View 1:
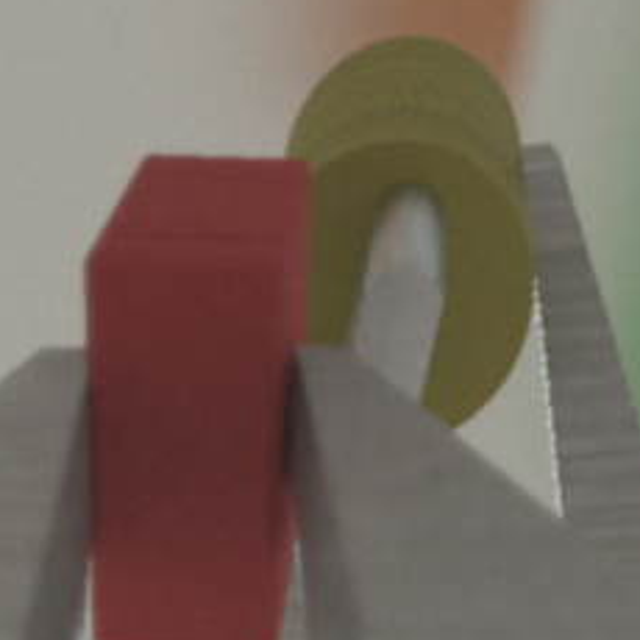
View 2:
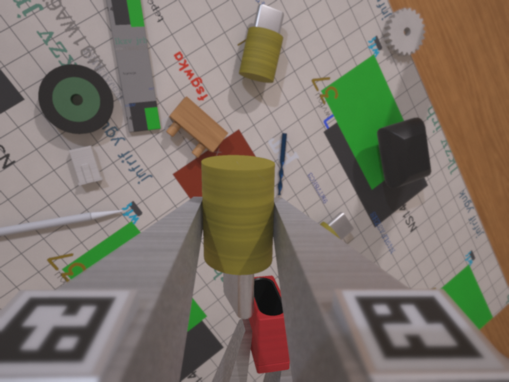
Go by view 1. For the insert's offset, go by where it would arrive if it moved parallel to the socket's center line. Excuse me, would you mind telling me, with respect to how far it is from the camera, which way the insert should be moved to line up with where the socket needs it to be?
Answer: Nearer the camera

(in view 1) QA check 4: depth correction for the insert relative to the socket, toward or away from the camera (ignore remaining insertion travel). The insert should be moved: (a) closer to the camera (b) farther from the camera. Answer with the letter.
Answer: a

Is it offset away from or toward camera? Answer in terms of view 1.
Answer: Away

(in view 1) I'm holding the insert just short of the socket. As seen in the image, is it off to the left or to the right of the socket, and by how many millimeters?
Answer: To the right, 13.1 mm

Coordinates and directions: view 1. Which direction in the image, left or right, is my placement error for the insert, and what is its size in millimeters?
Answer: Right, 13.1 mm

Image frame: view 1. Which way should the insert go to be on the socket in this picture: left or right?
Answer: left

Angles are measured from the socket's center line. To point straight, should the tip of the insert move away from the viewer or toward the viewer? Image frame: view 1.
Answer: toward

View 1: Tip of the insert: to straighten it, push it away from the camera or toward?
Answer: Toward
